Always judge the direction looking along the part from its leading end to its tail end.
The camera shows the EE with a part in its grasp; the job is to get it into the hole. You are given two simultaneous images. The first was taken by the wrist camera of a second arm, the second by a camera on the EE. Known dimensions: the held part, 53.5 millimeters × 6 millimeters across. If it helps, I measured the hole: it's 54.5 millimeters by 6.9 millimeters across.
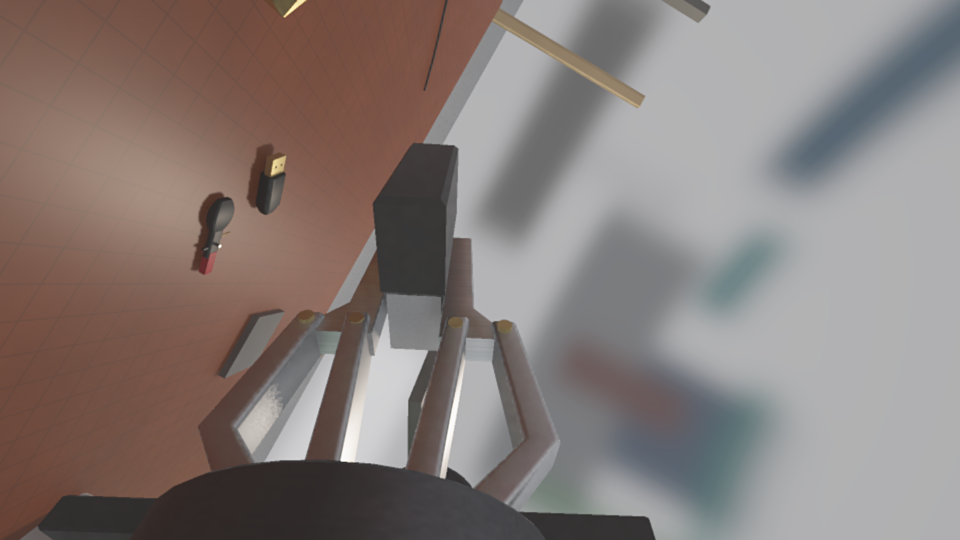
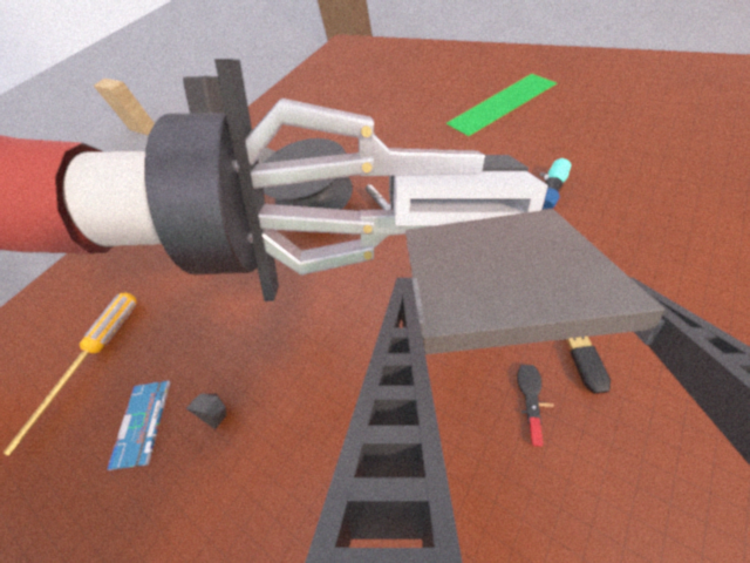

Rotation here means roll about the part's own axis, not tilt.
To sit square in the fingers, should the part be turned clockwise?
No

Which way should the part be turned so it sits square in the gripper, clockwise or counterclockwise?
Counterclockwise

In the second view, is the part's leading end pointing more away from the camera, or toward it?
Away
